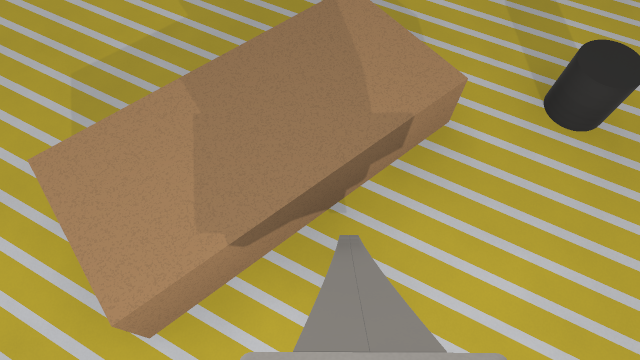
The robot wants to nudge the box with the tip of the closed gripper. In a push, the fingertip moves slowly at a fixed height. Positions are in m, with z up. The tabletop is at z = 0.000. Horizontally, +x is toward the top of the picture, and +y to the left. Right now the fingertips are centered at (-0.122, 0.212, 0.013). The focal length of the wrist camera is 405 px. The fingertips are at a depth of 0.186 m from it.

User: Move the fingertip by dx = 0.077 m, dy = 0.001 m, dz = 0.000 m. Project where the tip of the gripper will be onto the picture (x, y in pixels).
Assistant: (341, 108)

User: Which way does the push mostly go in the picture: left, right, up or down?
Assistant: up

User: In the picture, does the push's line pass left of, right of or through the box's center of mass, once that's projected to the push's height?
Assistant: Right of it

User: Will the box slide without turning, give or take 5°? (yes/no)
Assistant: no

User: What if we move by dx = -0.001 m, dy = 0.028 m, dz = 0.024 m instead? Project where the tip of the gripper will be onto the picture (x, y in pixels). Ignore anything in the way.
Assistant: (282, 224)
